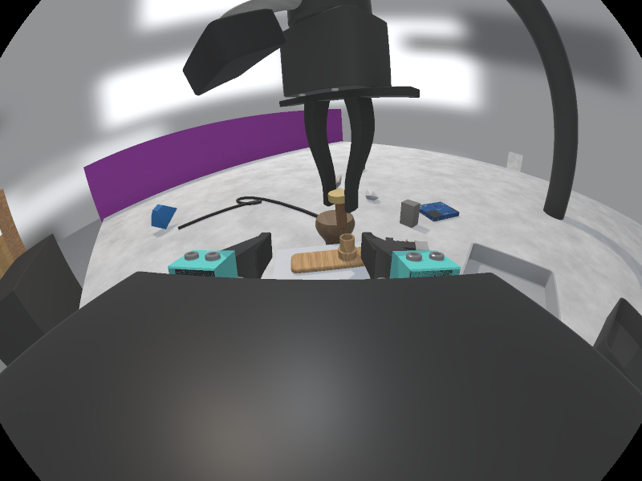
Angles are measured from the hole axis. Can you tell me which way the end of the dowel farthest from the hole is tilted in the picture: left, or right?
Left

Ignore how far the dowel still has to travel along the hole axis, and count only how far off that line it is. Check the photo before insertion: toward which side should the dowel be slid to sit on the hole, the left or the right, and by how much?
The right, 4.1 mm

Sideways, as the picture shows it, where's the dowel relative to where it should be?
Too far left

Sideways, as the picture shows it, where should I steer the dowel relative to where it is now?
Further right

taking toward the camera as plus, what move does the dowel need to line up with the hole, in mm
+13.3 mm

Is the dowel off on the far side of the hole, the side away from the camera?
Yes
